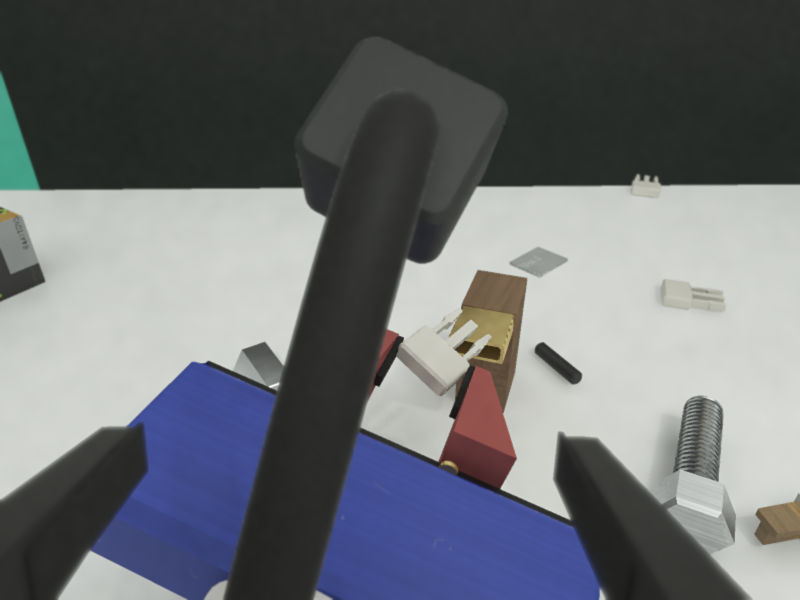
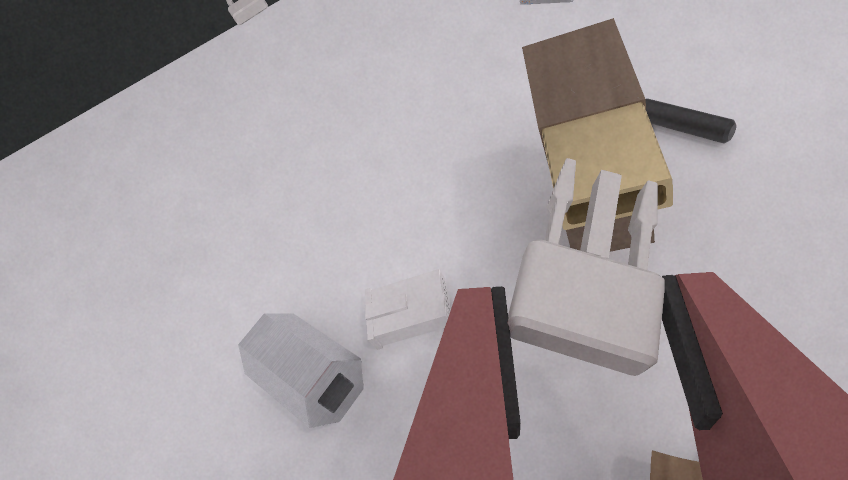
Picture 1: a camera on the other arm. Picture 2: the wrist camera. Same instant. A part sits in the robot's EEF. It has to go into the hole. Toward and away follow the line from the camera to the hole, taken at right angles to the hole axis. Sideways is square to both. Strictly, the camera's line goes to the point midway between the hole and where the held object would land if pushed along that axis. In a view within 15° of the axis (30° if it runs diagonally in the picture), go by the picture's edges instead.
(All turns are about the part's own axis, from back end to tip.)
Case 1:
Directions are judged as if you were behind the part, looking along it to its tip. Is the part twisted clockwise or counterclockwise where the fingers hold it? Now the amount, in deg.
clockwise, 9.9 degrees
